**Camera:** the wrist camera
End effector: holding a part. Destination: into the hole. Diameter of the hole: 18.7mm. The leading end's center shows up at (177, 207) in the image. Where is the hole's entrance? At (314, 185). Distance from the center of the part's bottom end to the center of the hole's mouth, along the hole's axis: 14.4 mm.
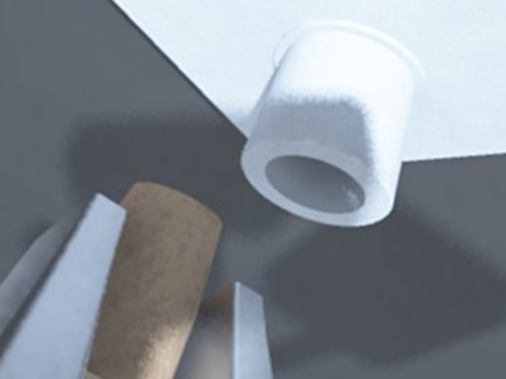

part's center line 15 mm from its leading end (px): (125, 311)
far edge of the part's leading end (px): (176, 220)
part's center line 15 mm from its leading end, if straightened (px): (128, 310)
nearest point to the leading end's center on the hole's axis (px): (288, 267)
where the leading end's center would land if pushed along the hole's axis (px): (215, 127)

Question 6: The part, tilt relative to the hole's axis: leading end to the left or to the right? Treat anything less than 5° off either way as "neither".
neither

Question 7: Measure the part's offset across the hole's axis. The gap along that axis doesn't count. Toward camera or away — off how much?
6 mm toward the camera.

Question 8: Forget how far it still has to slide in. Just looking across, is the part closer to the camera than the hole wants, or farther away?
closer

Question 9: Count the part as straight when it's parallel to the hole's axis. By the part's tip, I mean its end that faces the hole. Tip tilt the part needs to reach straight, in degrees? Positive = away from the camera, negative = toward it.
+6°

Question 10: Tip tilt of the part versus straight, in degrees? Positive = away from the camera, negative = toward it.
-6°
